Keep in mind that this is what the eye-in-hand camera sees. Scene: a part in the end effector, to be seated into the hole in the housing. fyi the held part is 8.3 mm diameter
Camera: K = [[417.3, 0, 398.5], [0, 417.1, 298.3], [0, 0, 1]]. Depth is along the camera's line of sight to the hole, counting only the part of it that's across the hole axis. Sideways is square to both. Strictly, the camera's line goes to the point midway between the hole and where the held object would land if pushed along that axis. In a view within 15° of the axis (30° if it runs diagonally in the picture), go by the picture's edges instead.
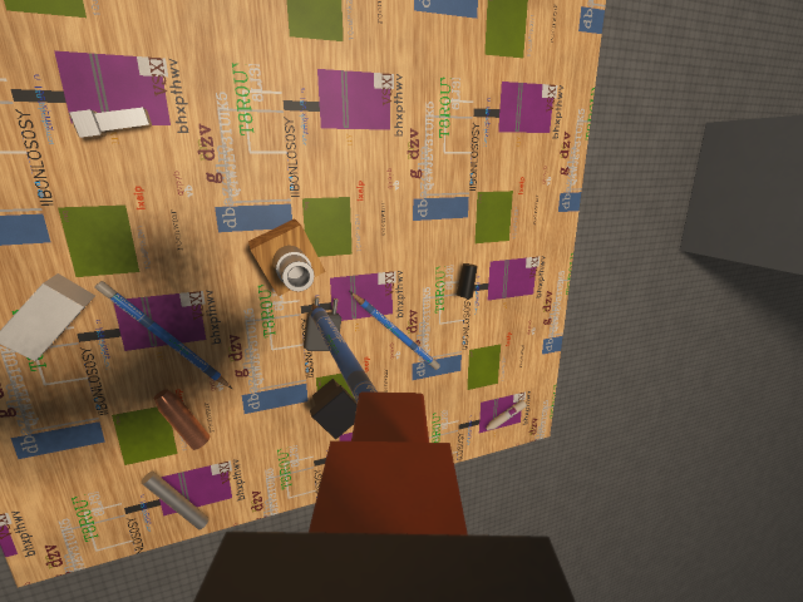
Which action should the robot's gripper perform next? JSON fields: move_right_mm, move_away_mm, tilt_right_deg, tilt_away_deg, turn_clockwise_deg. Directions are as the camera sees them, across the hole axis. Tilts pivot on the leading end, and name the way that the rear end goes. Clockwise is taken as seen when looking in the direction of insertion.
{"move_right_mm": 1.2, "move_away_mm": 2.2, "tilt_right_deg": 0, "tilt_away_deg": 0, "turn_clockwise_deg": 0}
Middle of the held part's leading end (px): (312, 304)
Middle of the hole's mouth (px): (298, 276)
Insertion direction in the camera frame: [-0.36, -0.29, 0.89]
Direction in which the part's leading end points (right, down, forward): [-0.36, -0.29, 0.89]
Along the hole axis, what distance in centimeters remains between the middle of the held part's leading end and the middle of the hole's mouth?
Unclear at this size: probably 5.90 to 9.20 cm. A closer look would settle it.
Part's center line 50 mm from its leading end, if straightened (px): (330, 335)
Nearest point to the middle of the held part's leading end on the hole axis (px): (316, 306)
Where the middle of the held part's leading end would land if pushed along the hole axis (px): (295, 274)
